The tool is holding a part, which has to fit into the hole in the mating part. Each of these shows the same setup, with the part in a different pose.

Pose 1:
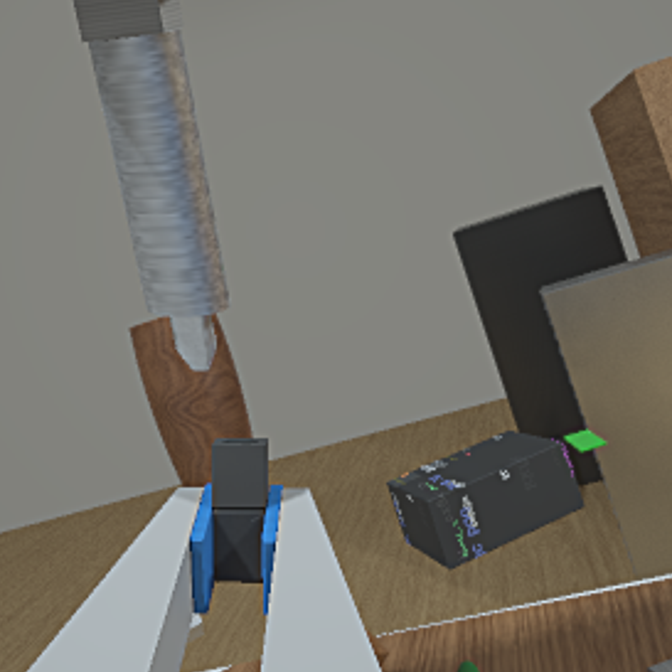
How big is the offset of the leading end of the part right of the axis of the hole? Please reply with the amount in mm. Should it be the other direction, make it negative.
-6
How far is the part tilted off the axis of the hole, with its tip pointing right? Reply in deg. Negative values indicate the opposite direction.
9
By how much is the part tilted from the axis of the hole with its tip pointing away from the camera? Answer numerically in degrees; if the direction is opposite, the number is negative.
20
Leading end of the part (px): (200, 368)
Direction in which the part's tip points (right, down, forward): [0.14, 0.93, 0.33]

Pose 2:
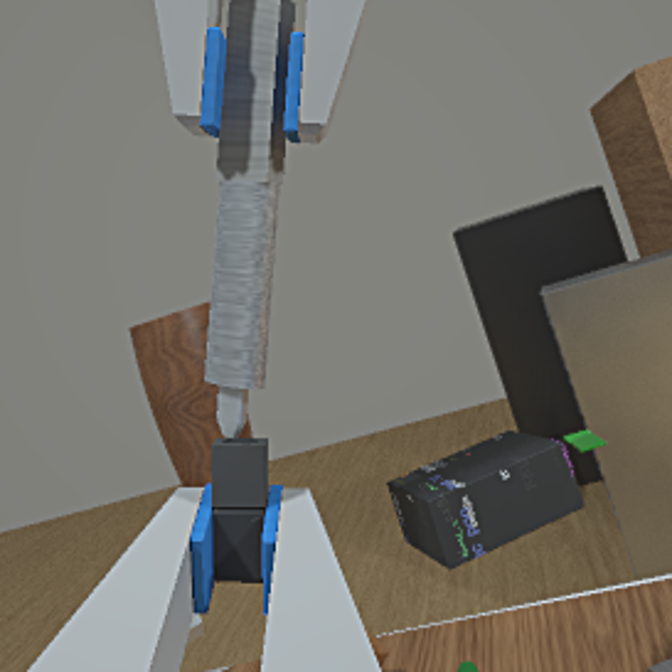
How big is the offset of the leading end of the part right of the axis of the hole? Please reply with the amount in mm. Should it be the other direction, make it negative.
-2
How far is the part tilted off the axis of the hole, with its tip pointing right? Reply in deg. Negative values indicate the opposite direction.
-4
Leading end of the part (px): (230, 437)
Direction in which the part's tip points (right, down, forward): [-0.07, 1.00, -0.02]

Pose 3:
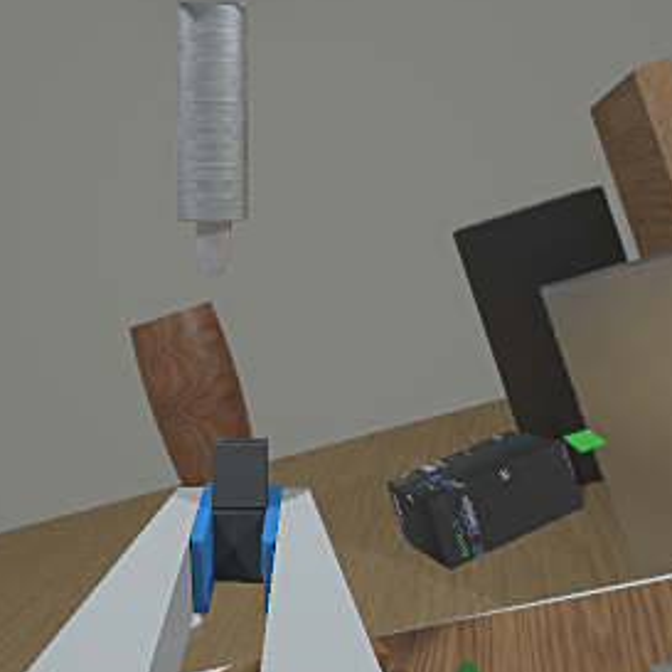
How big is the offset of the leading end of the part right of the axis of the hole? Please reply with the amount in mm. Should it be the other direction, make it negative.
-4
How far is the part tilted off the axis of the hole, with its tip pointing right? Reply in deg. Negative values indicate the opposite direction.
0
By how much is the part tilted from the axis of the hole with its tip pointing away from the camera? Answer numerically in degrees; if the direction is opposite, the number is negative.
0
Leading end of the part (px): (213, 276)
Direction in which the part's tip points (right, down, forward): [0.01, 1.00, -0.01]

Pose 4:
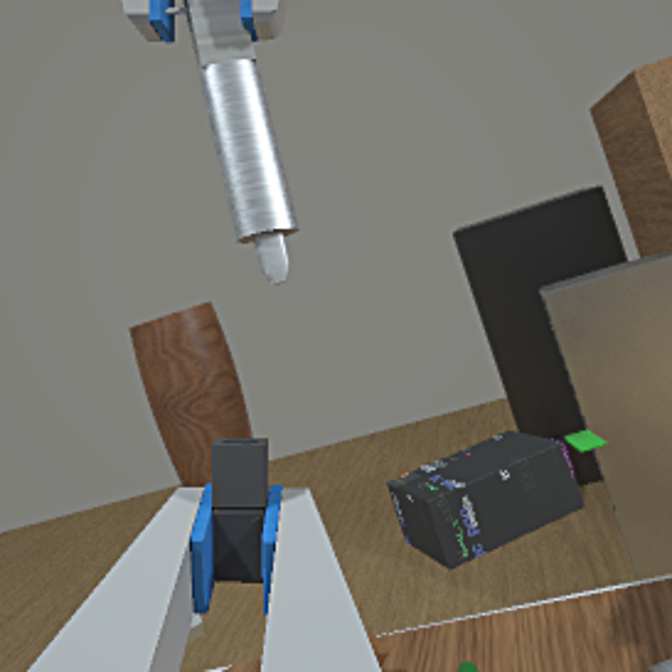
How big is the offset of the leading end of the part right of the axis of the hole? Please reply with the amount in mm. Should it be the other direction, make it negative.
7
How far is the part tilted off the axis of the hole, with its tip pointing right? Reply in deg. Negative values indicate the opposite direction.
12
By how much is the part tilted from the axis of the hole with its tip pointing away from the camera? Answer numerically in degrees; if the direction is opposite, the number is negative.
-16
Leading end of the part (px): (279, 283)
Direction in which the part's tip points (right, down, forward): [0.23, 0.93, -0.28]
